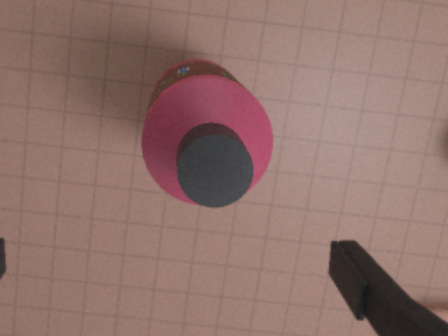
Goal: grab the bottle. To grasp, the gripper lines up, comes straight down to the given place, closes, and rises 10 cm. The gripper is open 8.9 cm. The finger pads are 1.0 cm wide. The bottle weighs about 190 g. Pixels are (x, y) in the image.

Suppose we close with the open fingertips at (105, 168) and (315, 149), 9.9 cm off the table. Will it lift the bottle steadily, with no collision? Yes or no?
Yes
